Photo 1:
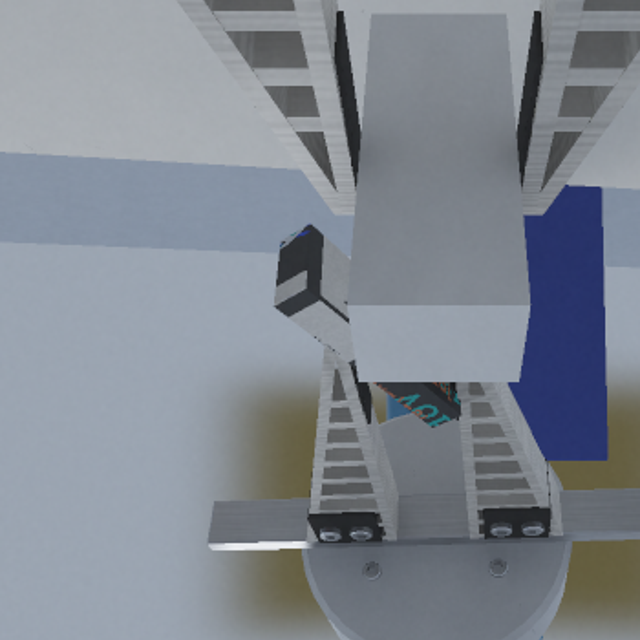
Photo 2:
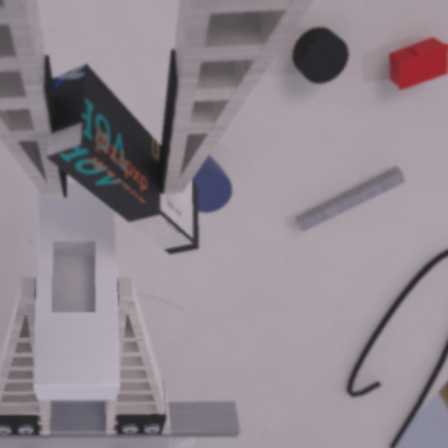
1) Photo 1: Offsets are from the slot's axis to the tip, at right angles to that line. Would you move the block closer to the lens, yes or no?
Yes
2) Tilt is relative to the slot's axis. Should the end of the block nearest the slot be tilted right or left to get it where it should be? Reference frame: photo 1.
right
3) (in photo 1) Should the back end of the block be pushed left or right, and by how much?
Left, 34°
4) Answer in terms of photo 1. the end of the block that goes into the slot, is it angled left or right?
left
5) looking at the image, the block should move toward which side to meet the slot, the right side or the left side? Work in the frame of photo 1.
the right side
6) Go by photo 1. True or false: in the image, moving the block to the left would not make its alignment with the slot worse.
False
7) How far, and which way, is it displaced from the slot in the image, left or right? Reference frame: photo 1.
24.1 mm left
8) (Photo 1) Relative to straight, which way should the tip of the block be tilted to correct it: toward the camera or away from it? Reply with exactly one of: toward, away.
toward
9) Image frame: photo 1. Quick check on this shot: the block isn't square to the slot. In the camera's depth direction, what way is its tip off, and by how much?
Away from the camera, 7°
